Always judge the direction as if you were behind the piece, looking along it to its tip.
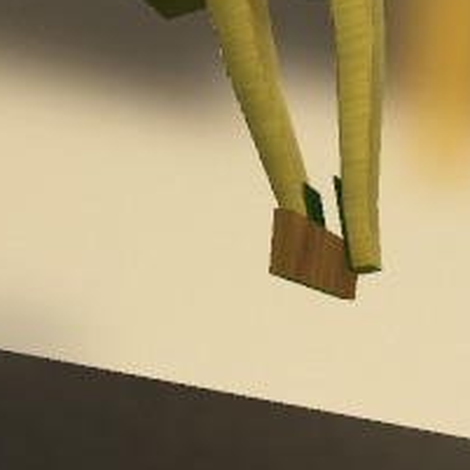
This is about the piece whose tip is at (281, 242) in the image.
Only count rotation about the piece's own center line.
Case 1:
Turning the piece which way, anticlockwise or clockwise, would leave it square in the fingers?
Clockwise

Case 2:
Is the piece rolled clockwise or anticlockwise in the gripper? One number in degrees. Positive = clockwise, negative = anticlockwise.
-19
